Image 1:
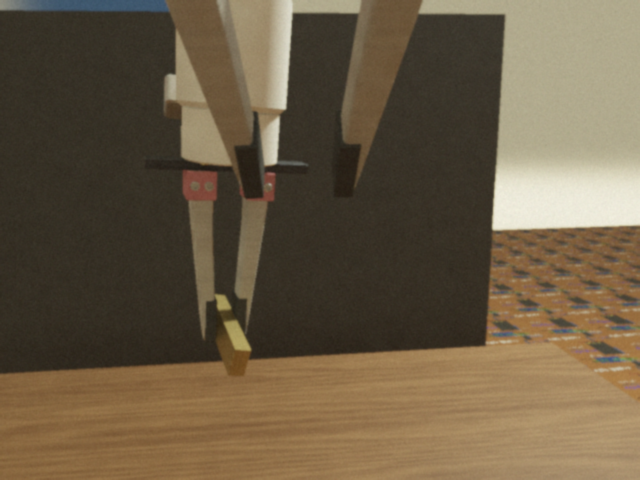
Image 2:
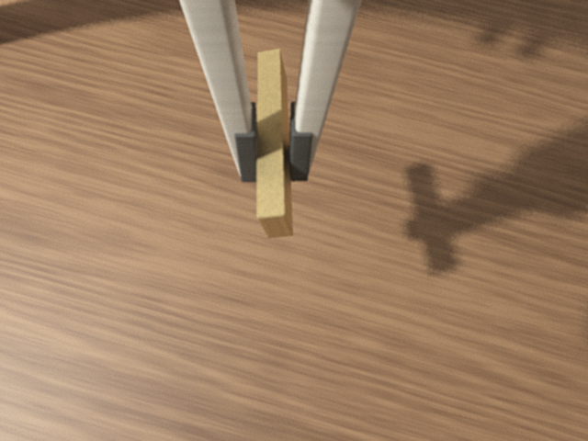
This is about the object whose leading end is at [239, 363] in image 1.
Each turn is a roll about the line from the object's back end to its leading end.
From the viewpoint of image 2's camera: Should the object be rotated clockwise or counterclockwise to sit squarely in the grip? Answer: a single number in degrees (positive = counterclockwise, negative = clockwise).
-12
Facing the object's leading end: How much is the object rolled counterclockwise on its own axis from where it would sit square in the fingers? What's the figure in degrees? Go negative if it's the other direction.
-12
